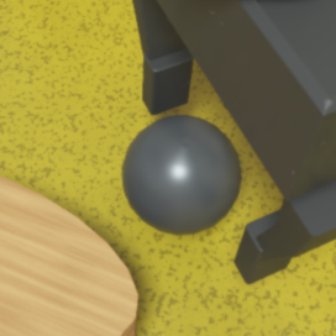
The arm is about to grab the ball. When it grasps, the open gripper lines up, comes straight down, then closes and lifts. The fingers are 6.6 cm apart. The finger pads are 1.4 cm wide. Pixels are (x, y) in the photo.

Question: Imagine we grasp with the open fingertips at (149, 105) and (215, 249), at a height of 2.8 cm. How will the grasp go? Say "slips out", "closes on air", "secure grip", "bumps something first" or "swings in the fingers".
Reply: secure grip
